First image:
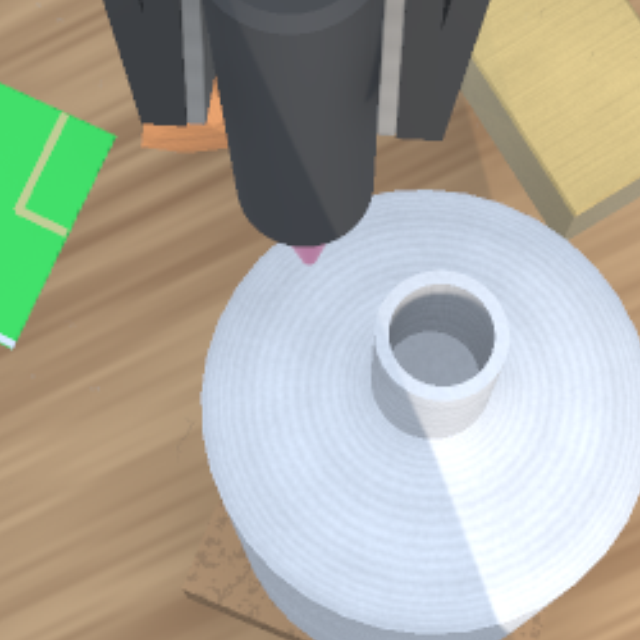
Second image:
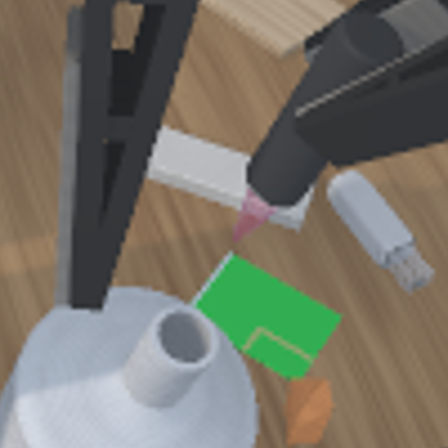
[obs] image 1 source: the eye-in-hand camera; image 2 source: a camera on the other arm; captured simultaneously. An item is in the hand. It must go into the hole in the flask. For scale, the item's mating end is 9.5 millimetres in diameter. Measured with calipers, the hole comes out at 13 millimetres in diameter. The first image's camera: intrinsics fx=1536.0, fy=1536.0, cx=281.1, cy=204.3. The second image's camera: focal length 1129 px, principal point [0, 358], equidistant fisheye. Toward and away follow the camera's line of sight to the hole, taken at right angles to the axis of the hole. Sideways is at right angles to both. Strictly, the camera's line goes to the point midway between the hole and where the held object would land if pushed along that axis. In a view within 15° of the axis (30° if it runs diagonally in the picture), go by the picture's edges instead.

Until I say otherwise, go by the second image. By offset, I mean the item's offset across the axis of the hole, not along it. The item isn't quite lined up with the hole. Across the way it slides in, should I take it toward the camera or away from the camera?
toward
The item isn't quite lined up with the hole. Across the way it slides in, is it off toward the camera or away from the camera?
away
